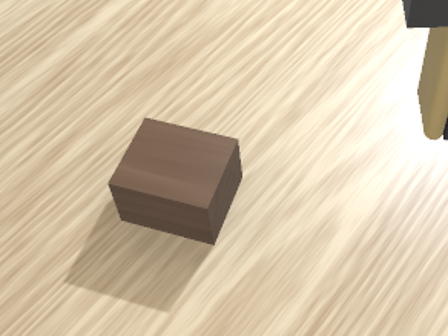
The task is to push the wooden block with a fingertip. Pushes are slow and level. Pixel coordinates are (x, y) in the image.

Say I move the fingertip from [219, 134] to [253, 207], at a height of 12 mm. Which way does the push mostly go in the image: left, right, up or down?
down

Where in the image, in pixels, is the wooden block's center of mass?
[178, 180]

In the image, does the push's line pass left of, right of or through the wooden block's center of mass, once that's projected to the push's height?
Right of it

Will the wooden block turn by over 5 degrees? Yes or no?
Yes
